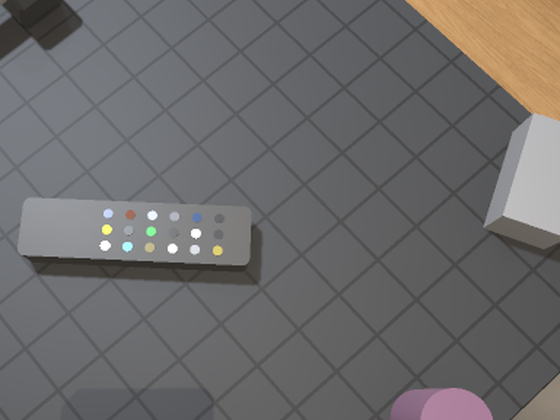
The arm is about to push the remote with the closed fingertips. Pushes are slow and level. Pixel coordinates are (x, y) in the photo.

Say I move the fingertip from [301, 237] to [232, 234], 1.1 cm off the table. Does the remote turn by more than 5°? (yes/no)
no
